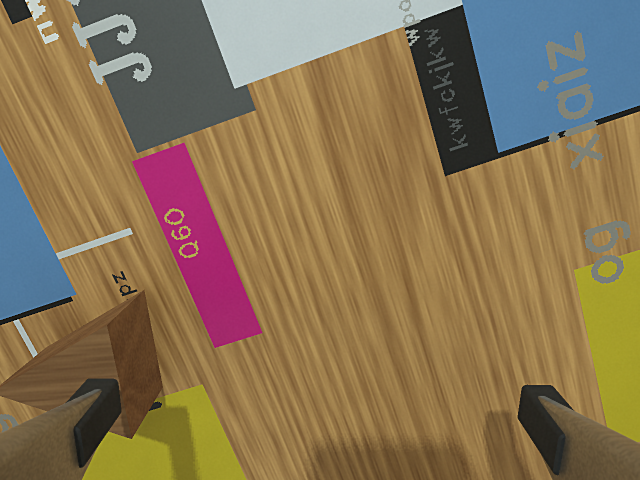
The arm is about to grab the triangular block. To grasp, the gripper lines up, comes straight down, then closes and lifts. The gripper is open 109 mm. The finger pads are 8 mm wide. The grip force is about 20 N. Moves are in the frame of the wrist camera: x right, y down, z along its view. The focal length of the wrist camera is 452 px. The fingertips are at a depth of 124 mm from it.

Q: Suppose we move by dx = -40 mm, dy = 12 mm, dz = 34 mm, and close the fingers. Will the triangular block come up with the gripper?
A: No
